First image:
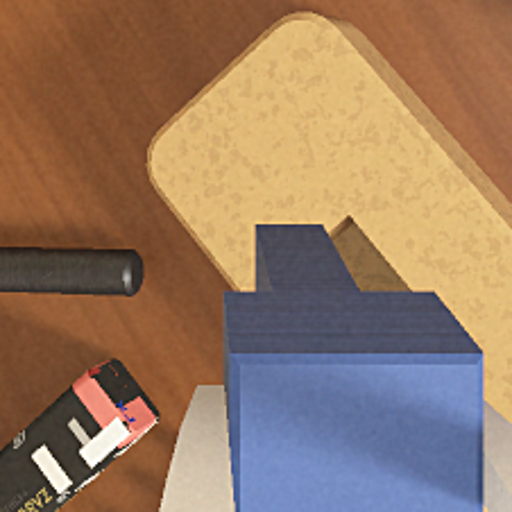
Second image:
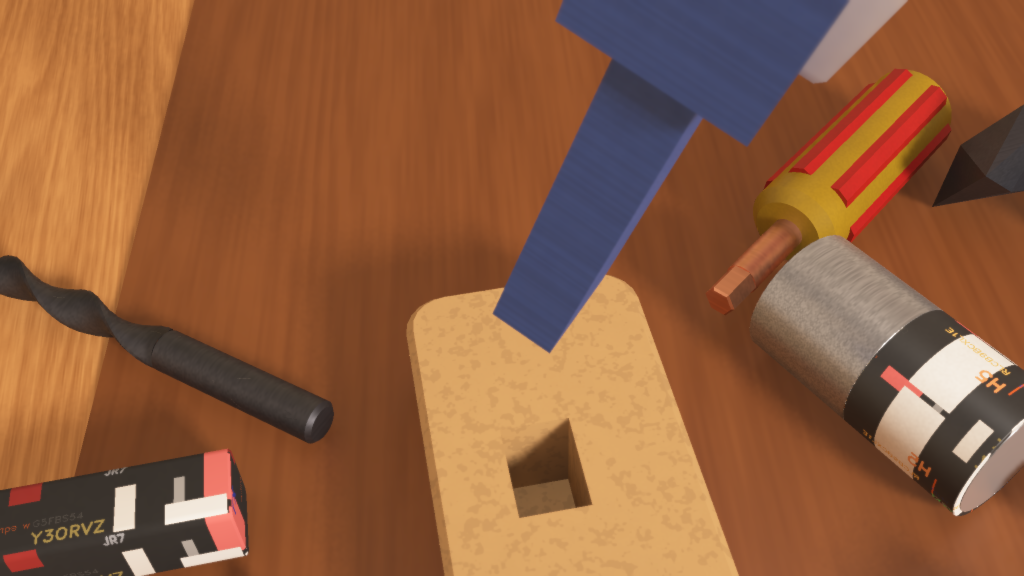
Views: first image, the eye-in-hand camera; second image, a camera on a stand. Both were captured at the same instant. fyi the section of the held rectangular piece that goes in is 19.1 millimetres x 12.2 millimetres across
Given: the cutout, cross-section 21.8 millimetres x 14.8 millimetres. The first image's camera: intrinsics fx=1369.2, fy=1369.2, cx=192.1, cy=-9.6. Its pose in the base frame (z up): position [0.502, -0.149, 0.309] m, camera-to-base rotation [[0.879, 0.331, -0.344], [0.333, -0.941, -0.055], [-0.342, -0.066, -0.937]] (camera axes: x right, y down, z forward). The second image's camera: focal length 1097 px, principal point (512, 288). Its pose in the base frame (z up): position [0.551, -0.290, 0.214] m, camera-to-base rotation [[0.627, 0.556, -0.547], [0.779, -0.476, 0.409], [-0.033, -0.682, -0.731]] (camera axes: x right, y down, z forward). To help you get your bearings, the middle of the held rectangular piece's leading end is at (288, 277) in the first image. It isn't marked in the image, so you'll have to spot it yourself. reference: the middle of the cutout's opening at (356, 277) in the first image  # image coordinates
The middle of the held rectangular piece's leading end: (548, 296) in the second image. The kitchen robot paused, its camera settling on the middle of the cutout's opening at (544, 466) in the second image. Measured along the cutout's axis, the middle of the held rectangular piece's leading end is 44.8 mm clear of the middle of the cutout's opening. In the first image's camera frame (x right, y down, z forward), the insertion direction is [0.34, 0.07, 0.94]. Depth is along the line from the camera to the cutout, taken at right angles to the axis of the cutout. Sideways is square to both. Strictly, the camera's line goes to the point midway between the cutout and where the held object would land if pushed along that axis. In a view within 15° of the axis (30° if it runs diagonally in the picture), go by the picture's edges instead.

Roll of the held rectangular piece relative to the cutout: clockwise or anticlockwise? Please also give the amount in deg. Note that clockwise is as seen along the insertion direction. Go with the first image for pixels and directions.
Clockwise, 42 degrees
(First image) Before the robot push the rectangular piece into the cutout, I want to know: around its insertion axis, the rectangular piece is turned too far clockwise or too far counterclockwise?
Too far clockwise
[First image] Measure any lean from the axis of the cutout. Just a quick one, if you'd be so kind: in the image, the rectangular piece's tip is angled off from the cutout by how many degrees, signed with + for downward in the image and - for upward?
-13°
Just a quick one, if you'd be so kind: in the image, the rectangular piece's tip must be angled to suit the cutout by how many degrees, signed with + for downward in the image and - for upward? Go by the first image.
+13°
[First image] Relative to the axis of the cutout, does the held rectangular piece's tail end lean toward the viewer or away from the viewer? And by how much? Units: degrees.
Toward, 16 degrees
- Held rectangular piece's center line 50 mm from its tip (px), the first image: (313, 350)
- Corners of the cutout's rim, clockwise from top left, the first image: (298, 259), (349, 214), (417, 297), (364, 341)
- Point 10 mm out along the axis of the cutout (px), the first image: (345, 284)
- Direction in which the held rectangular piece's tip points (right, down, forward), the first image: [0.00, 0.00, 1.00]
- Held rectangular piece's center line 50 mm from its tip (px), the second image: (640, 128)
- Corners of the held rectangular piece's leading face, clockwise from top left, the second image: (547, 242), (602, 279), (549, 353), (492, 313)
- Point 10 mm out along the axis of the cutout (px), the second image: (544, 437)
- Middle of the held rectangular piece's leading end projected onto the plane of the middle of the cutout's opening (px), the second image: (550, 442)
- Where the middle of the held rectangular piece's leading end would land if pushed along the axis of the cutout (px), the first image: (347, 249)
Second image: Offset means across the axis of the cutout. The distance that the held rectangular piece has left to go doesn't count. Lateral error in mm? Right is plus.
1 mm
